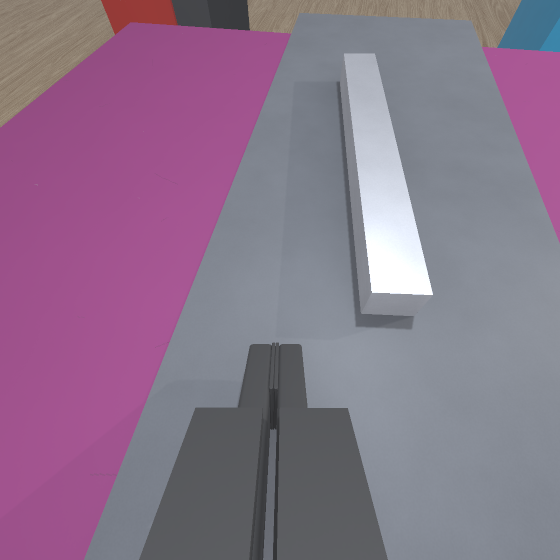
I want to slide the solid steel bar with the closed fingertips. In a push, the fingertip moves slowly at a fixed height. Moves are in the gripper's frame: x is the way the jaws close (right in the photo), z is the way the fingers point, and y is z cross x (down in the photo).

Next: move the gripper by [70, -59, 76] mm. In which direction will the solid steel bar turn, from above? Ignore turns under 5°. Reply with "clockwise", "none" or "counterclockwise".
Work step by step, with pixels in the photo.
The push goes from [276, 360] to [392, 204].
In the photo, it goes mostly up.
The center of mass is at [369, 150].
The push's line passes right of the center of mass.
Pushing up, right of the center of mass, turns it counterclockwise.
Answer: counterclockwise

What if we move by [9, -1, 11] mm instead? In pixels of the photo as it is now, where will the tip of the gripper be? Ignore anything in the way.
[295, 344]

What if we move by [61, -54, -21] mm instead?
[468, 257]

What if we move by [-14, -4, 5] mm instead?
[245, 346]

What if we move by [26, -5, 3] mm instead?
[333, 347]
